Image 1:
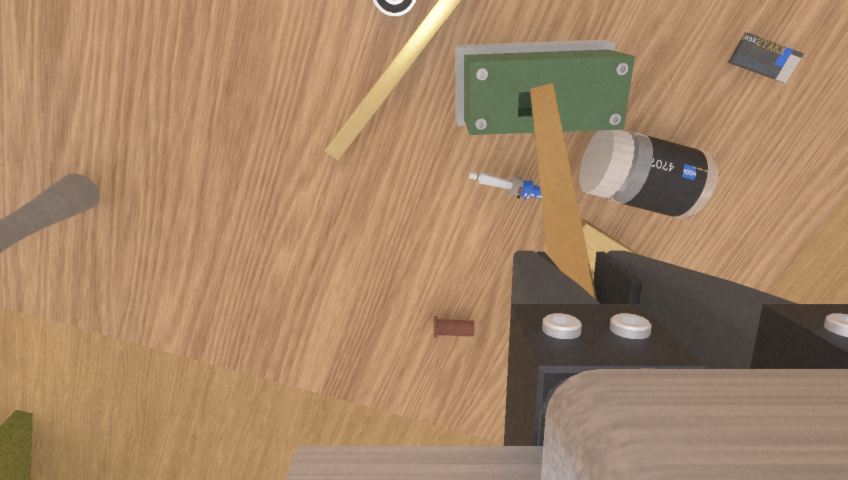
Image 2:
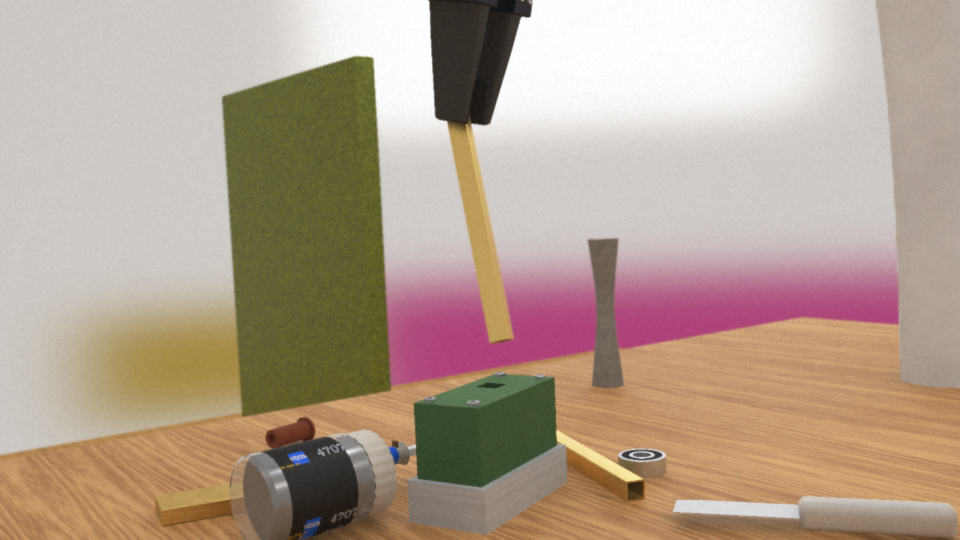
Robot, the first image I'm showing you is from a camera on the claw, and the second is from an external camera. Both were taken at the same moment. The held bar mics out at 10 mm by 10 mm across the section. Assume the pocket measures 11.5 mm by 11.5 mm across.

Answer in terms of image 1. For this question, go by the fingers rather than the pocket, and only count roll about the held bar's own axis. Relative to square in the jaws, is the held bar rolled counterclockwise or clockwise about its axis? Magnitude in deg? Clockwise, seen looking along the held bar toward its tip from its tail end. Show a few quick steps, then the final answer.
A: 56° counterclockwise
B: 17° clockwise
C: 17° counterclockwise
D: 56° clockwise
Across its tip, its midline runs from [531, 99] to [554, 94]
Square in the fingers, that would run from [531, 96] to [554, 97]
So it's rolled about 17° counterclockwise
=> C
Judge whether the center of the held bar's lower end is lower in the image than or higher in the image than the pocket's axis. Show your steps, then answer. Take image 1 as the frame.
Tip at [543, 96], pocket at [530, 104]
Gap along the axis ≈ 22.4 mm
Pushed straight in, it lands at [532, 88]
Its miss has a component of 15.8 px up in the image
Scale that way ≈ 2.17 px/mm
Offset = 15.8 / 2.17 = 7.3 mm
=> Higher
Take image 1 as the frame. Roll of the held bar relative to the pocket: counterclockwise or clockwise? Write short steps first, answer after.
Across its tip, its midline runs from [531, 99] to [554, 94]
Matched to the pocket, that would run from [531, 96] to [554, 96]
So it's rolled about 15° counterclockwise
=> Counterclockwise
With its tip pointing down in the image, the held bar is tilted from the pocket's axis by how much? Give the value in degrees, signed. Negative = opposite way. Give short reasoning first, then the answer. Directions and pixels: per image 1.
Tip at [543, 96]
50 mm back along its center line: [552, 157]
If it were straight, that would be at [576, 122]
The difference has a component of 36.6 px down in the image
At about 2.88 px/mm, that's 36.6 / 2.88 = 12.7 mm
Its tail end leans asin(12.7 / 50) = 15° that way, so its tip points up in the image
=> -15
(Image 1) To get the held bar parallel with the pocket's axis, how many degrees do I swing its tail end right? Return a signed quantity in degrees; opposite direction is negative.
7
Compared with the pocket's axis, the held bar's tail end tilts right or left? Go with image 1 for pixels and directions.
Left
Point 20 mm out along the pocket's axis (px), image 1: [539, 112]
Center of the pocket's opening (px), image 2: [491, 385]
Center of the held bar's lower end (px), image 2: [501, 340]
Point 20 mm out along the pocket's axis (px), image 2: [489, 345]
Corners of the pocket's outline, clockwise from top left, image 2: [475, 387], [486, 382], [507, 384], [495, 388]
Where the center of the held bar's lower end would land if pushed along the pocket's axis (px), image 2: [503, 386]
